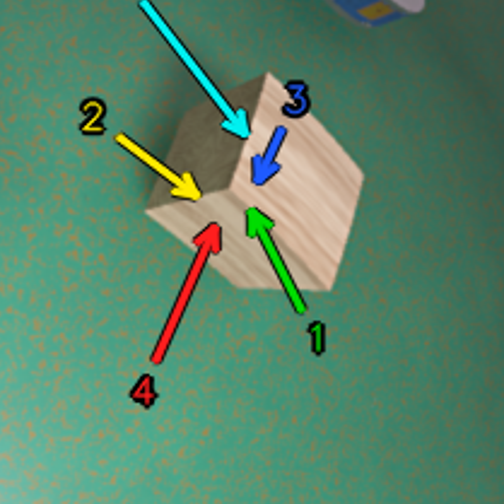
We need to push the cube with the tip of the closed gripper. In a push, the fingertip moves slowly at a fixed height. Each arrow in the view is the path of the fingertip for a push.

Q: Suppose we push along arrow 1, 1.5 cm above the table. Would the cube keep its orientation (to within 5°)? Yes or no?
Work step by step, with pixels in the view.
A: The push goes from [301, 309] to [251, 212].
In the view, it goes mostly up.
The center of mass is at [256, 189]. Projected to the push's height, it's at [239, 193].
The push's line passes through the center of mass.
Pushing up, through the center of mass, slides it with almost no turn.
Answer: Yes
